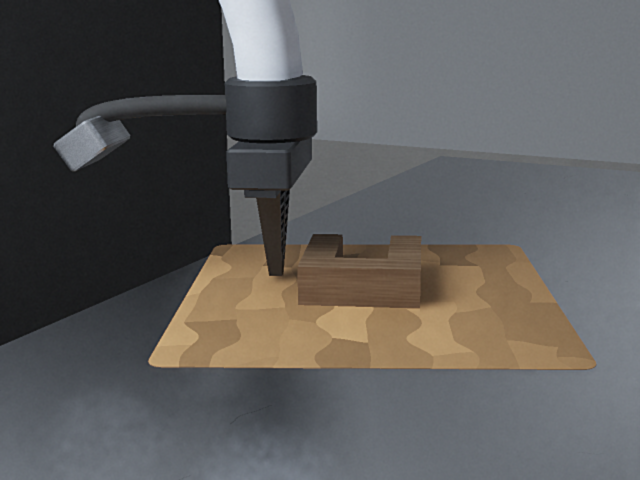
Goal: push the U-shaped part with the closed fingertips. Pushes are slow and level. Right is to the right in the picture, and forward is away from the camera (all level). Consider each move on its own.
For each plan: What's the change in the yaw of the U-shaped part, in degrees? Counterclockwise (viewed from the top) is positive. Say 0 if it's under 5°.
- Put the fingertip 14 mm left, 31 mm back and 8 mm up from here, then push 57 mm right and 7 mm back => 6
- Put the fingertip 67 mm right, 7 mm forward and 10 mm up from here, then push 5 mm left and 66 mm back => 0
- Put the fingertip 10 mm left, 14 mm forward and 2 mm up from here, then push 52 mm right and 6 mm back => -10
